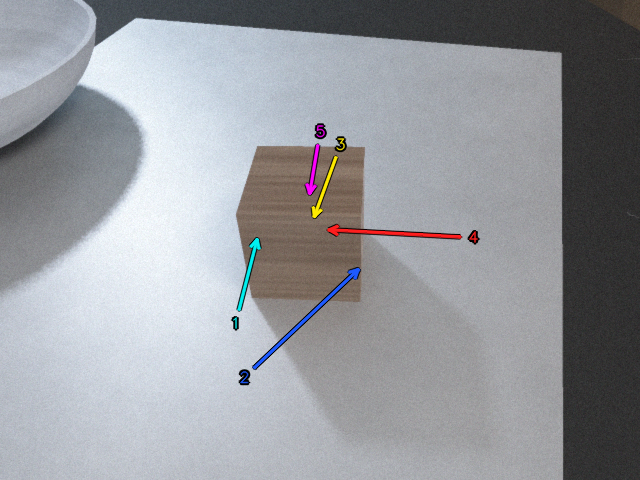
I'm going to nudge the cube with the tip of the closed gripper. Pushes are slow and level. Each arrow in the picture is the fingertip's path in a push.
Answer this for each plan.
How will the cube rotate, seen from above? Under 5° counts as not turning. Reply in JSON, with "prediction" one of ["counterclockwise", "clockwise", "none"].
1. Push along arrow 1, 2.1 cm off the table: {"prediction": "clockwise"}
